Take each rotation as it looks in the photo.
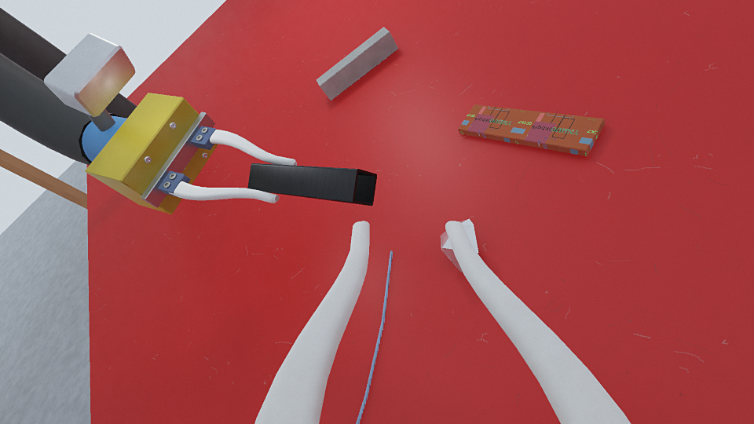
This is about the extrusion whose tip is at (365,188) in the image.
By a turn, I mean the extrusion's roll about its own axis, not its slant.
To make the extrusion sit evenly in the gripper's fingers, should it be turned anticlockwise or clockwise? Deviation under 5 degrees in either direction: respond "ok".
Clockwise
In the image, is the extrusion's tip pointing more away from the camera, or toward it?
Toward
